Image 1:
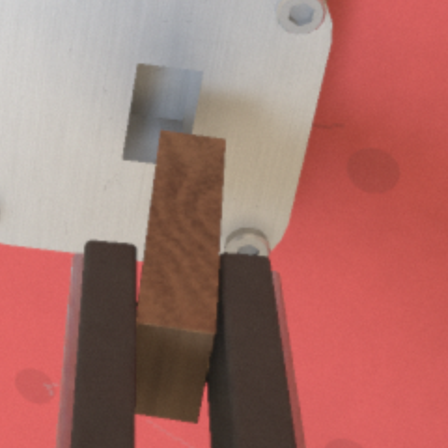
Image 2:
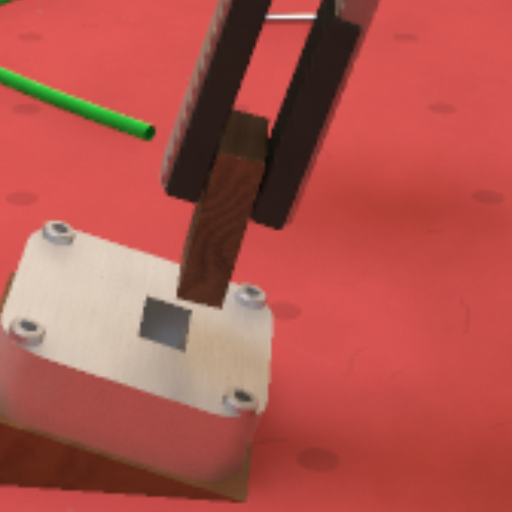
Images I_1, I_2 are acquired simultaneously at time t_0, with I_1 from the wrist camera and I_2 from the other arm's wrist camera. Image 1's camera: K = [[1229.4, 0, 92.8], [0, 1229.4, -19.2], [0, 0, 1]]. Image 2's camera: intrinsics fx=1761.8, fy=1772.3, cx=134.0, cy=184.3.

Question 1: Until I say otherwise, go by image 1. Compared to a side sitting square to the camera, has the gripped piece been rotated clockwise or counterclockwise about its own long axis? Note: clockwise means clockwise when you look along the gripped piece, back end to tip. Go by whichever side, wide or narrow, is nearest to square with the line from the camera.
clockwise
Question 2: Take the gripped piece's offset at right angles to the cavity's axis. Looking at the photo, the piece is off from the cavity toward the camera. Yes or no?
No
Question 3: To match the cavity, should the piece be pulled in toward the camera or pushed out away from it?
Pulled in
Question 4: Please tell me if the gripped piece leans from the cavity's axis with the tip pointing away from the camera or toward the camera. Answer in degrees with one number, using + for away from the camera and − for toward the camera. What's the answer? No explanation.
-7
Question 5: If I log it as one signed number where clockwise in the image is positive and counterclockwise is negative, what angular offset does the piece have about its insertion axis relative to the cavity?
-2°
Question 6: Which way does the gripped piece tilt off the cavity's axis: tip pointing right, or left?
right
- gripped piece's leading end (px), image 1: [186, 177]
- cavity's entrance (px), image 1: [161, 116]
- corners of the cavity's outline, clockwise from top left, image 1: [137, 63], [203, 71], [185, 167], [121, 159]
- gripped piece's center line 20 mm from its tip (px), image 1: [176, 285]
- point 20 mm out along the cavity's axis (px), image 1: [164, 196]
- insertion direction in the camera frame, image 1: [0.04, -0.43, 0.90]
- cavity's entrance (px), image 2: [165, 323]
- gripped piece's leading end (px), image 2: [201, 279]
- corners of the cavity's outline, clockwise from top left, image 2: [146, 295], [191, 310], [185, 352], [137, 336]
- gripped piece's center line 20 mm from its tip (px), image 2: [226, 195]
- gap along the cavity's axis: 12.6 mm
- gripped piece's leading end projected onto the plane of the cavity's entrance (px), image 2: [181, 332]
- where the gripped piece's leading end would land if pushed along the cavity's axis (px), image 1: [183, 129]
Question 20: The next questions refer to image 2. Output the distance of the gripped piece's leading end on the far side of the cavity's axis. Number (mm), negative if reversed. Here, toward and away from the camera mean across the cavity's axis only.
-1.4
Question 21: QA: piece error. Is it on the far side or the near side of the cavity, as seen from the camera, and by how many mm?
Near side, 1.4 mm
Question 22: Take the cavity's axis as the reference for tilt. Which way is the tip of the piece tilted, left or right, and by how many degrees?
Right, 3 degrees
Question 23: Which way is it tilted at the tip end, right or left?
right
